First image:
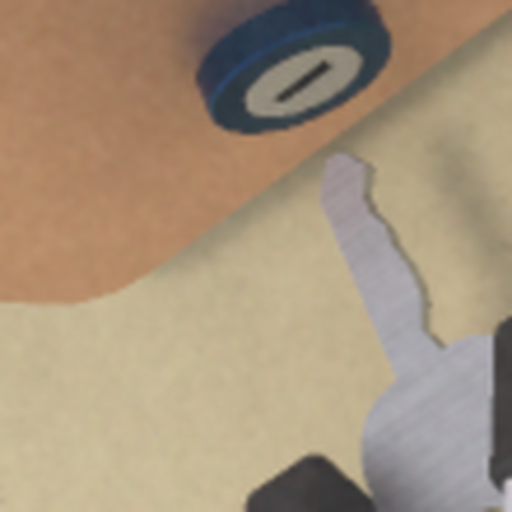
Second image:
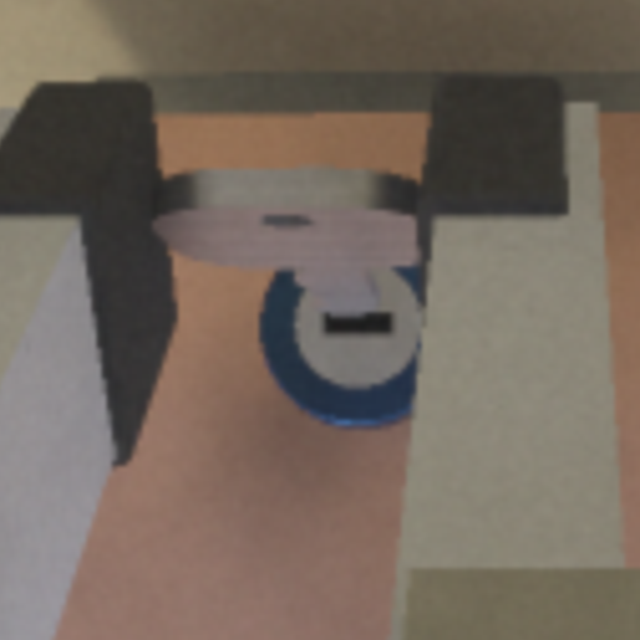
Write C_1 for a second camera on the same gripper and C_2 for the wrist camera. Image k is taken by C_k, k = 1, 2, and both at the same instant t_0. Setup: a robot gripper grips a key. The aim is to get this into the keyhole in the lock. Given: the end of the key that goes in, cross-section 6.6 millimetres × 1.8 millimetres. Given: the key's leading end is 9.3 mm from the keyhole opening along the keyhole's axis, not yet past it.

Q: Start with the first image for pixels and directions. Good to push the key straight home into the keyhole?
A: Yes. It's lined up and straight, so push it straight in.
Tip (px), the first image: (337, 157)
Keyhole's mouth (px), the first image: (303, 81)
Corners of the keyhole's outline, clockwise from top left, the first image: (271, 99), (322, 60), (335, 64), (284, 102)
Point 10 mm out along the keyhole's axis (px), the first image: (339, 164)
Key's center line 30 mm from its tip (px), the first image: (457, 430)
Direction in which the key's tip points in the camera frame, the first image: [-0.43, -0.77, 0.47]
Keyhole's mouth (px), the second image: (358, 323)
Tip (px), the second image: (347, 305)
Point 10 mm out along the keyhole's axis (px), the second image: (347, 305)
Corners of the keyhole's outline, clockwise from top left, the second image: (322, 312), (394, 312), (393, 335), (322, 335)
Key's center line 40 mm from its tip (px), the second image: (286, 201)
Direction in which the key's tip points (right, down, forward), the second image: [0.00, 0.21, 0.98]
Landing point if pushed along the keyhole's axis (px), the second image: (358, 322)
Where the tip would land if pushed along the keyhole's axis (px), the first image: (304, 81)
